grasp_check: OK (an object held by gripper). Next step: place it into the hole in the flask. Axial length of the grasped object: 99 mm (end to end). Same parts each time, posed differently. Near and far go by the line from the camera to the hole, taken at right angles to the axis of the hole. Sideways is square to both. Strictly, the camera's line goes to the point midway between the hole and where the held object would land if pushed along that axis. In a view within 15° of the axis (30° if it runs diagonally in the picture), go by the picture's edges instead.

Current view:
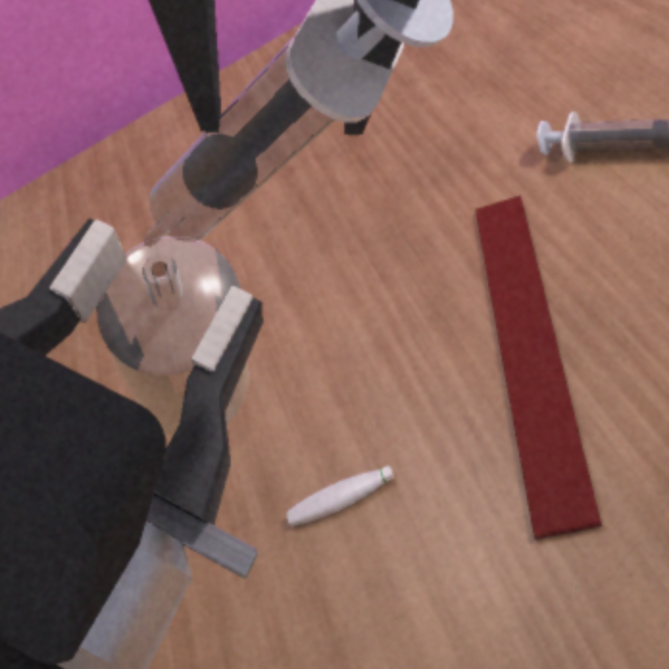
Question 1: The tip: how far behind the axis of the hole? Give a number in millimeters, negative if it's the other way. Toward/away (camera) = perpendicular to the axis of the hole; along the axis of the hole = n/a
2.4

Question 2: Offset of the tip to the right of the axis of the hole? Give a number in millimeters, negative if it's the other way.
-0.4

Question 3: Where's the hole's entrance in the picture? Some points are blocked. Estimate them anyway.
x=159, y=269

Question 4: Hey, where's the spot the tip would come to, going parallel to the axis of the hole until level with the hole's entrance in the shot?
x=154, y=260

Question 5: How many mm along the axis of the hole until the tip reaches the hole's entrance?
12.1 mm

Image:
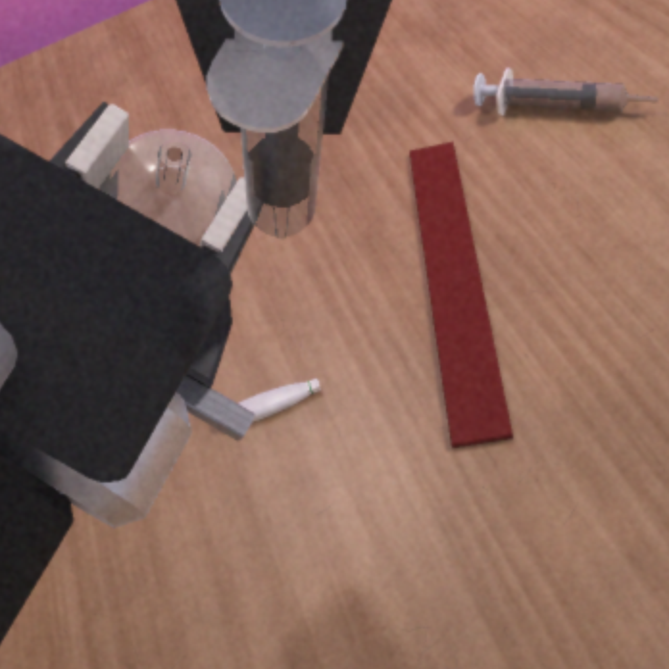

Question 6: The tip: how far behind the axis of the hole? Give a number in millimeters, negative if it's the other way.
-14.9

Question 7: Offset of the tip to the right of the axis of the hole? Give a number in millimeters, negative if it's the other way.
30.4

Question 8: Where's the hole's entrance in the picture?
x=174, y=154

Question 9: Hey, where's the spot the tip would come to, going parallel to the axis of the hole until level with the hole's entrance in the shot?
x=278, y=239

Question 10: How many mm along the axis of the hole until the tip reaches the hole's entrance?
4.3 mm

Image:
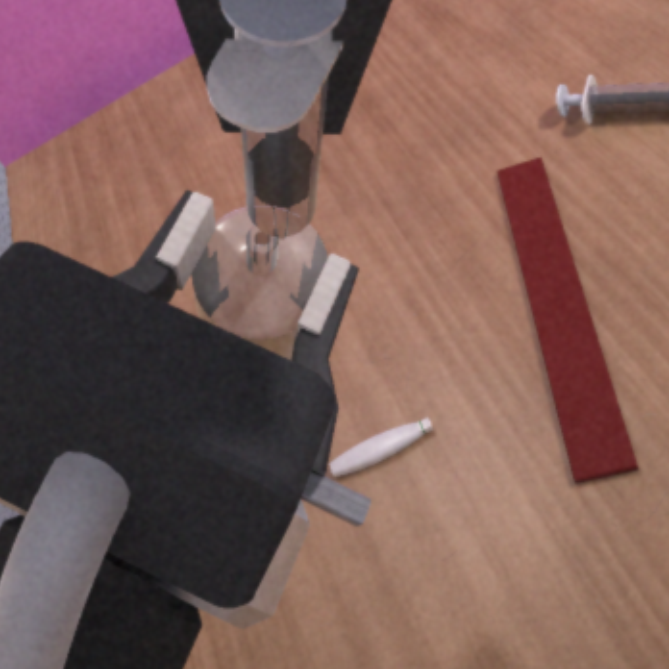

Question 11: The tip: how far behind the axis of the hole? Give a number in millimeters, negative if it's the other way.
-1.6

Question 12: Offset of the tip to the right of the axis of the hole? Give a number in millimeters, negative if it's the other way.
4.5

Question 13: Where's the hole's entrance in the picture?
x=262, y=238

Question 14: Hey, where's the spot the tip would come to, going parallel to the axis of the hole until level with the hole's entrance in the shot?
x=280, y=245

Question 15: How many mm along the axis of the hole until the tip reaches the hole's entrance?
7.9 mm

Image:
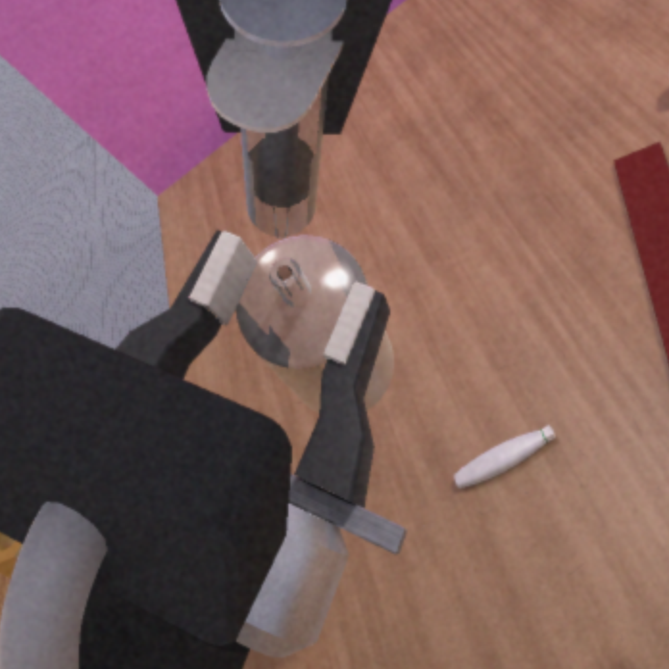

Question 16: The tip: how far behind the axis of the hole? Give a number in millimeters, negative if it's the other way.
2.2

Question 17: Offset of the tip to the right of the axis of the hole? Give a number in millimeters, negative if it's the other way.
4.2

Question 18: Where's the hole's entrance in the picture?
x=284, y=272

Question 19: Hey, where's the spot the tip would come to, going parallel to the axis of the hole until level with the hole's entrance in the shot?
x=294, y=257

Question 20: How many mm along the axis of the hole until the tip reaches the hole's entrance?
16.9 mm

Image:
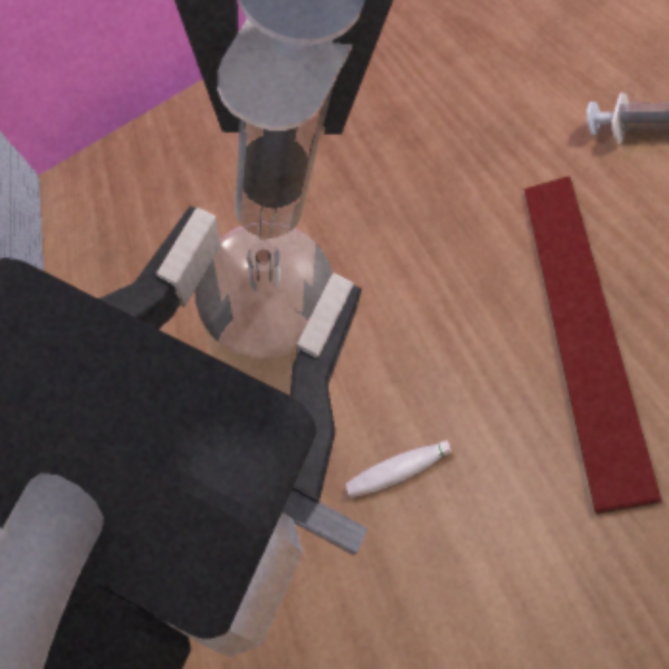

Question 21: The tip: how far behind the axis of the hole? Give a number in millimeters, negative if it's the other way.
2.6

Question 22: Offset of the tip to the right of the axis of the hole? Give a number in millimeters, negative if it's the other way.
0.6

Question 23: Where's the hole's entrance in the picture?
x=263, y=256

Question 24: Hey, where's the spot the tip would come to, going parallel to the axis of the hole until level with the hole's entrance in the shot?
x=265, y=246

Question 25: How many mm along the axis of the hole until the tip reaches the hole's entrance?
7.5 mm

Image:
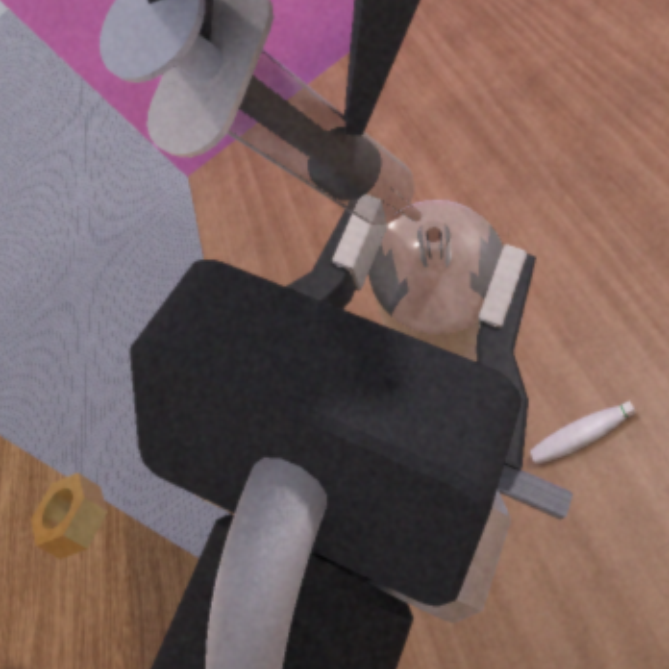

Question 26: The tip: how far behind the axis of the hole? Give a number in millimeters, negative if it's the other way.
0.0

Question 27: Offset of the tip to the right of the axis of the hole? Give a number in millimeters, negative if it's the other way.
-3.7

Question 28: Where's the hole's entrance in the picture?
x=433, y=234

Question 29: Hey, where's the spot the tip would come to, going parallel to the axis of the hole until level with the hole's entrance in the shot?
x=418, y=236

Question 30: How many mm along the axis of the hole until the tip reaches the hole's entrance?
14.3 mm

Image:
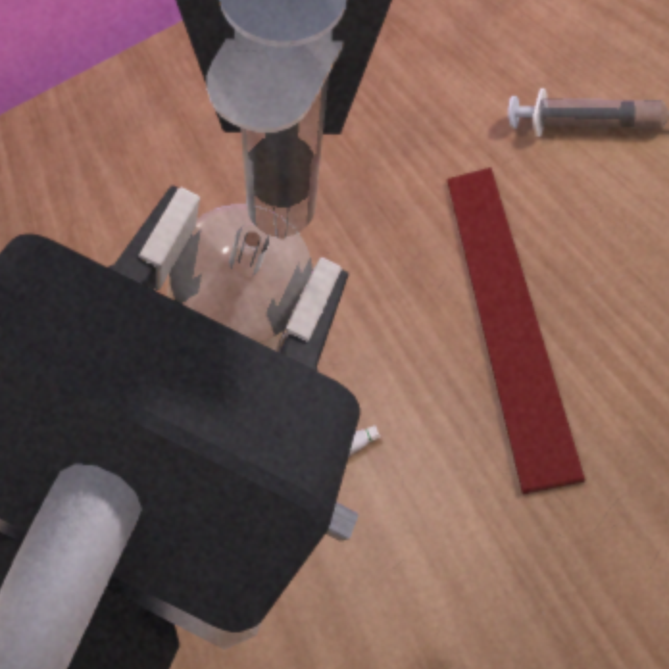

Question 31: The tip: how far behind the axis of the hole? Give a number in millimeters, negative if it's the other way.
3.5

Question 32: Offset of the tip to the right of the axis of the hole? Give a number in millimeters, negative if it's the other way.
6.1

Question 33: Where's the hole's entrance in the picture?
x=252, y=239

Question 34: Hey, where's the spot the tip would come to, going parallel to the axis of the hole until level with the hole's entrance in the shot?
x=280, y=234

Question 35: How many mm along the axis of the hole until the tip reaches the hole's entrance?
0.5 mm

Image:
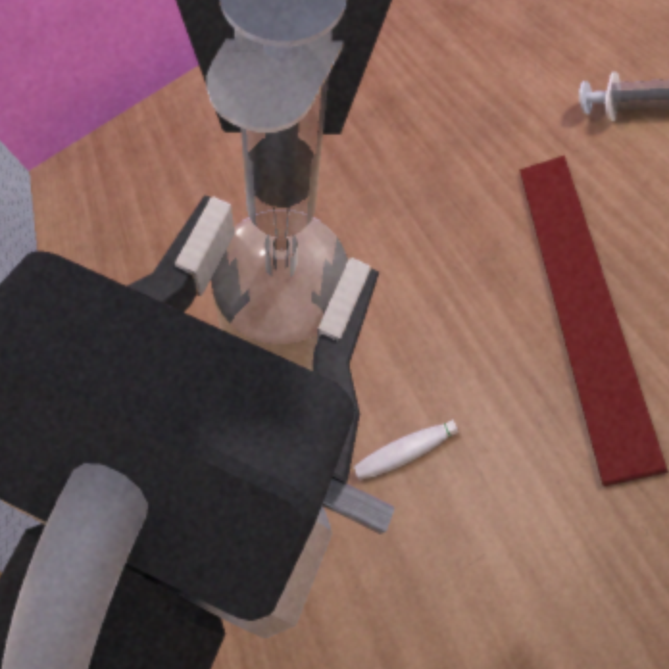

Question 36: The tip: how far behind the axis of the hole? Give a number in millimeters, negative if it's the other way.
0.0

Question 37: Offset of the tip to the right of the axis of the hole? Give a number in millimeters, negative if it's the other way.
0.0

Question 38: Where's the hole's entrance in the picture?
x=281, y=243

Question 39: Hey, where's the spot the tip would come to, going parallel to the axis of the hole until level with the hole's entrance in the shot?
x=281, y=243

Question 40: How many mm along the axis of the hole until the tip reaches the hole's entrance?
6.6 mm
